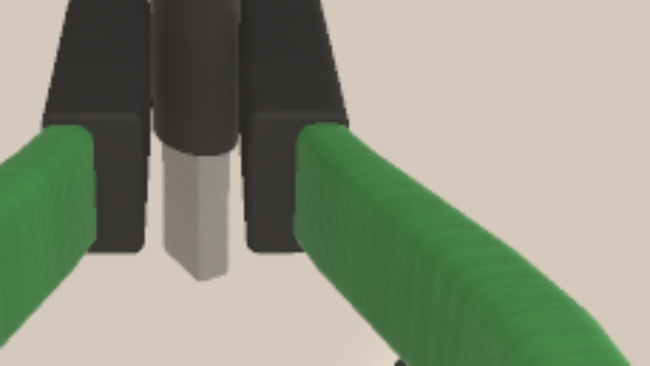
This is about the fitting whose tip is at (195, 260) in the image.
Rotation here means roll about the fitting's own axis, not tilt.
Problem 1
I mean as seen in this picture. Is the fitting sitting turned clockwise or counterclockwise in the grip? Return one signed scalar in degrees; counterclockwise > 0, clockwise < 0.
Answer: +29.6
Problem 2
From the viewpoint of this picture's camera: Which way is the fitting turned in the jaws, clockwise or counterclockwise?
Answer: counterclockwise
